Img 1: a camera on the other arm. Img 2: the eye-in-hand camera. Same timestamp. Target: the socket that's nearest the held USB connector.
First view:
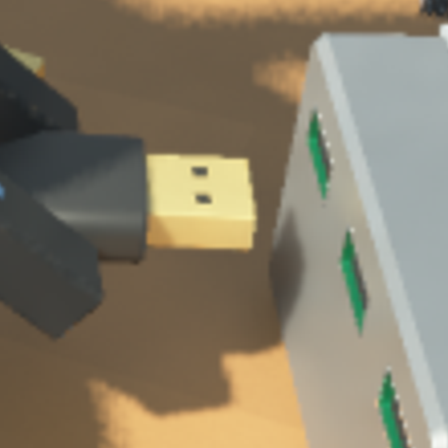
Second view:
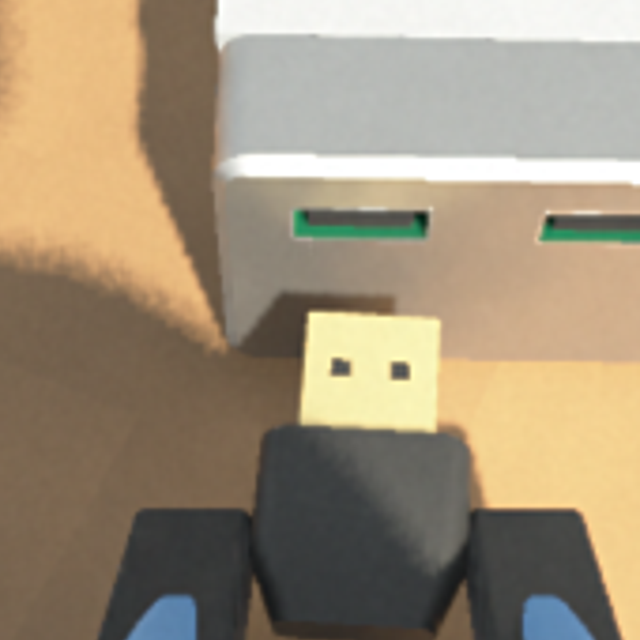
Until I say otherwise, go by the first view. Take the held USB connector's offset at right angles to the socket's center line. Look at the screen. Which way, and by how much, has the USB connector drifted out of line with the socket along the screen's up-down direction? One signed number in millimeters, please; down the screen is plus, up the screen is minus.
+5.7 mm
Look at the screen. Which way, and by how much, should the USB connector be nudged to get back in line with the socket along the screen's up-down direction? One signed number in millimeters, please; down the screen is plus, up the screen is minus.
-5.7 mm
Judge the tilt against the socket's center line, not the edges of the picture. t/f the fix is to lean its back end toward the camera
true
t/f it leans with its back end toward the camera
false
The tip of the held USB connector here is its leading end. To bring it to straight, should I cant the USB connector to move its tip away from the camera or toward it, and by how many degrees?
Tip away from the camera, 4°
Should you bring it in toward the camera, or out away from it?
In toward the camera
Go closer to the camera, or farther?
Closer.
